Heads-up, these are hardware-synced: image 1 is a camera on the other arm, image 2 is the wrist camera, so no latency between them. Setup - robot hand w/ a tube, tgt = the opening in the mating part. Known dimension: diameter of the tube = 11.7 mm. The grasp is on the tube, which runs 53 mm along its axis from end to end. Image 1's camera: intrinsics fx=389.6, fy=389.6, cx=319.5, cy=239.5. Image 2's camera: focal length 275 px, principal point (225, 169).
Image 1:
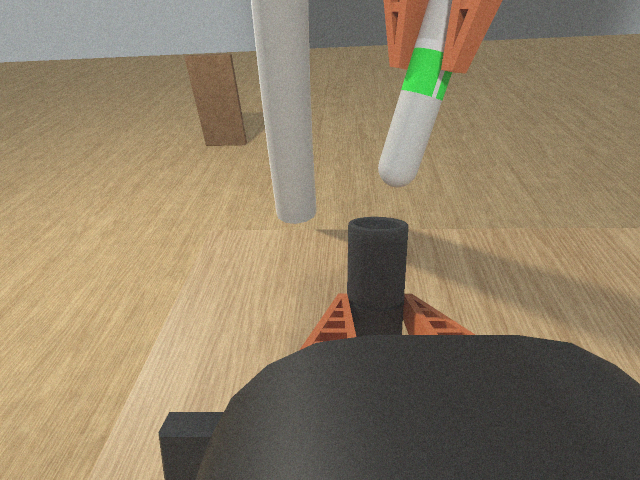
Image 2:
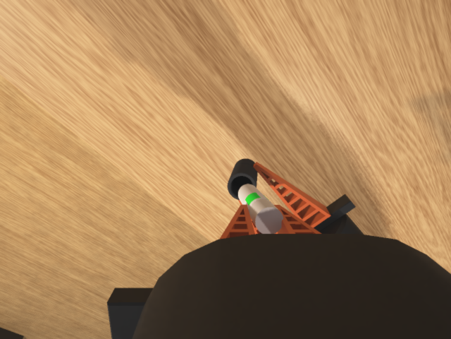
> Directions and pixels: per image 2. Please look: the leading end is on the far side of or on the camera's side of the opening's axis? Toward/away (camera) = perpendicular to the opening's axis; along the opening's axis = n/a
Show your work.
Image 2: leading end at (246, 192), opening at (241, 186)
Image 1: leading end at (391, 186), opening at (378, 222)
Let g be the gap along the axis, d the offset away from image 2's camera, and s the offset to the right in image 2
s ≈ 3.5 mm
In image 2 it looks 2.2 mm out along the axis: 0.33 g + 0.94 d - 0.03 s = 2.2
In image 1 it looks 11.1 mm out along the axis: 0.97 g - 0.17 d - 0.16 s = 11.1
Solving: g = 11.7 mm, d = -1.7 mm
Answer: camera's side
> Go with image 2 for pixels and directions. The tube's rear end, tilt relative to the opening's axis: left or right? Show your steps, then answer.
Leading end at (246, 192)
50 mm back along its center line: (267, 219)
If it were straight, that would be at (239, 232)
The difference has a component of 25.1 px right
At about 2.43 px/mm, that's 25.1 / 2.43 = 10.3 mm
Its rear end leans asin(10.3 / 50) = 12° that way, so its leading end points left
Answer: right
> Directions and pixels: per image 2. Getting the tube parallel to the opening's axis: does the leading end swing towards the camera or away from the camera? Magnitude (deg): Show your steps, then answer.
Leading end at (246, 192)
50 mm back along its center line: (267, 219)
If it were straight, that would be at (239, 232)
The difference has a component of 17.6 px towards the camera
At about 2.19 px/mm, that's 17.6 / 2.19 = 8.0 mm
Its rear end leans asin(8.0 / 50) = 9° that way, so its leading end points away from the camera
Answer: towards, 9°
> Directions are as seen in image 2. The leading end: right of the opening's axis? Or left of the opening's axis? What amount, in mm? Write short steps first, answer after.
Leading end at (246, 192), opening at (241, 186)
Gap along the axis ≈ 11.7 mm
Pushed straight in, it lands at (247, 185)
Its miss has a component of 5.5 px right
Scale that way ≈ 1.58 px/mm
Offset = 5.5 / 1.58 = 3.5 mm
Answer: right, 3.5 mm
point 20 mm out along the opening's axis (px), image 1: (380, 157)
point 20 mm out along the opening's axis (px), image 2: (239, 198)
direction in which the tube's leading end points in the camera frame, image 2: [-0.10, -0.14, 0.98]
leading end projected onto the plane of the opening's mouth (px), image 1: (390, 224)
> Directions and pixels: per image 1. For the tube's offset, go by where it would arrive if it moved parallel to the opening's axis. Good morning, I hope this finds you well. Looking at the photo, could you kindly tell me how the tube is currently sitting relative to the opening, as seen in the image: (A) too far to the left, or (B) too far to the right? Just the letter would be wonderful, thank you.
B
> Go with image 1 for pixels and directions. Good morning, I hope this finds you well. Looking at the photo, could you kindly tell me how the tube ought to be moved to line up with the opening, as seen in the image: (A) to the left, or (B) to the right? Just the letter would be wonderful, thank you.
A
